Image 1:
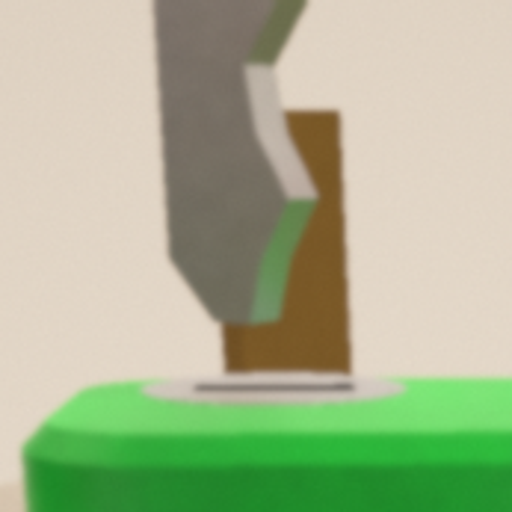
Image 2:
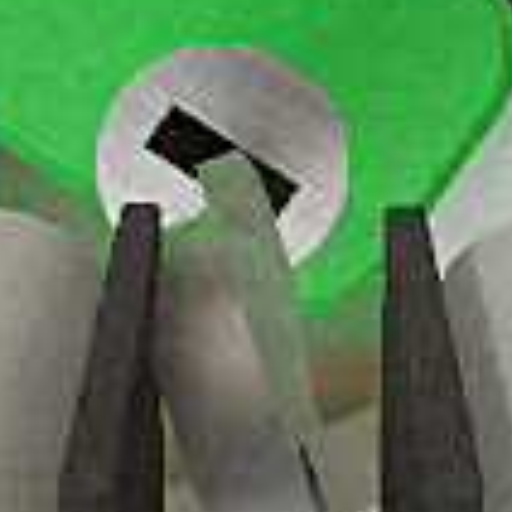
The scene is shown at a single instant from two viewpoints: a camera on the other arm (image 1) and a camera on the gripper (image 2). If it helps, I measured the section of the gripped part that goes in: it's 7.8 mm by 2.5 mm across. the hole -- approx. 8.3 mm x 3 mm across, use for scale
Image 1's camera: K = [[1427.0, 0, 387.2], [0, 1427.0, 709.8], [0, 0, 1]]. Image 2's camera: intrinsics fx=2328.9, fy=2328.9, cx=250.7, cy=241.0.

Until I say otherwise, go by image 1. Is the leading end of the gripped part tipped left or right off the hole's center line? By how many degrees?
1° right
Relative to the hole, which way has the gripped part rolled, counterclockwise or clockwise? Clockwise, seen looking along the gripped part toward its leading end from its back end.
clockwise
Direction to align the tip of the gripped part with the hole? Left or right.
right
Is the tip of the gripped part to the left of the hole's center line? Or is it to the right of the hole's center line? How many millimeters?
1.4 mm left
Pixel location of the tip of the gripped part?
[246, 320]
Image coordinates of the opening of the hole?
[274, 388]
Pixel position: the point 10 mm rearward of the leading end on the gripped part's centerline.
[237, 109]
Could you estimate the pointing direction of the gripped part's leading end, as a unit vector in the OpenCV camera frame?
[0.01, 0.93, 0.37]
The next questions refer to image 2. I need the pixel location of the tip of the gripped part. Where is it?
[243, 196]
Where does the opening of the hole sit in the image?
[222, 166]
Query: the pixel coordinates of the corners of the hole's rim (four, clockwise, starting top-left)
[173, 103], [300, 185], [270, 228], [143, 146]
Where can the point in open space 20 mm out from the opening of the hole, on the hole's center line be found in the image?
[215, 279]
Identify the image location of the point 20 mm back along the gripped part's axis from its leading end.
[253, 307]
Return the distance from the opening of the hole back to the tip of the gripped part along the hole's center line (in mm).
3.4
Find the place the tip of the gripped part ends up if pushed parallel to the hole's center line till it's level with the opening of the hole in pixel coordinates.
[243, 179]
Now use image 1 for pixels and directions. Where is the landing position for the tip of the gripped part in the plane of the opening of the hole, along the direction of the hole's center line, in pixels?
[248, 388]
